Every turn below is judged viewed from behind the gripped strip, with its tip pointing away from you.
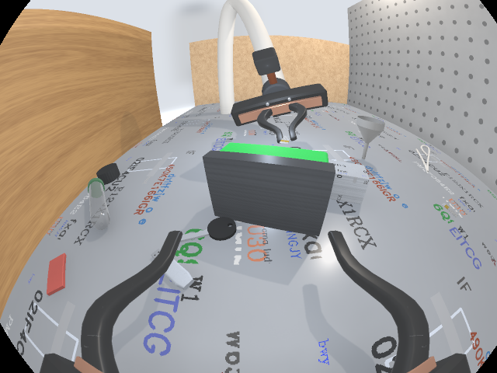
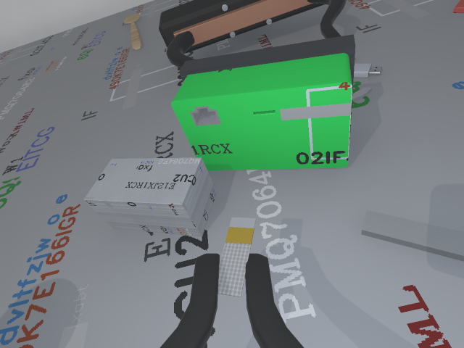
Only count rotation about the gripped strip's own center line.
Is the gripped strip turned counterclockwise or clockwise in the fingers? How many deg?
counterclockwise, 16.1°
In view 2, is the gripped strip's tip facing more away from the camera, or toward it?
away
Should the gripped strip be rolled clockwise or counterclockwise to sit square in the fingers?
clockwise
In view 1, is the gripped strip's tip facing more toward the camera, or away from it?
toward
